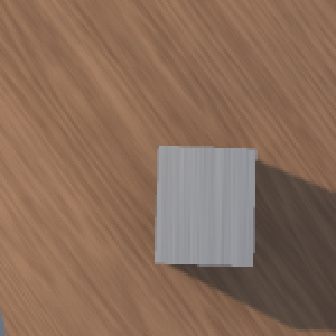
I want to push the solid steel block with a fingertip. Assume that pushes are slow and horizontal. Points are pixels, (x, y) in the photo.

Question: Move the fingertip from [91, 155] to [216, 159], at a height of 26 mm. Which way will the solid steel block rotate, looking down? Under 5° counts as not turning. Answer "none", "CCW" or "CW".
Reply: CW
